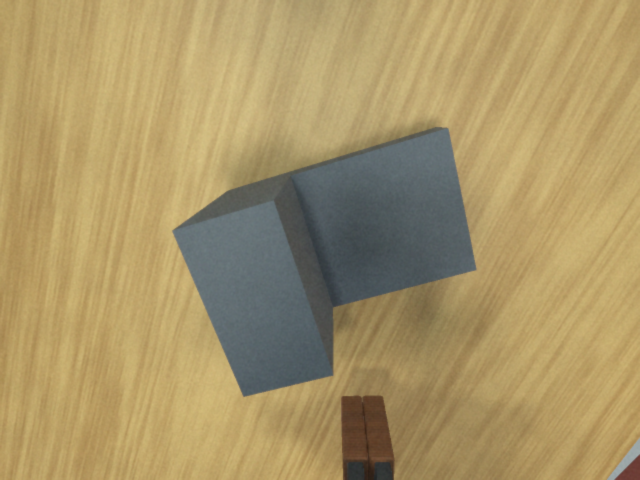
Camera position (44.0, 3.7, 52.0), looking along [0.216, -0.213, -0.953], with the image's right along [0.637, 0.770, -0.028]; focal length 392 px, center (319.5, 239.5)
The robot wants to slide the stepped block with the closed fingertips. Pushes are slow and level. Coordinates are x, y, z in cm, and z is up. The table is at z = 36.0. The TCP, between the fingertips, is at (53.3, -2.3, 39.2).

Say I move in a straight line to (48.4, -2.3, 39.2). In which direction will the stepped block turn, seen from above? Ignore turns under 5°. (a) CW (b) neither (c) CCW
a
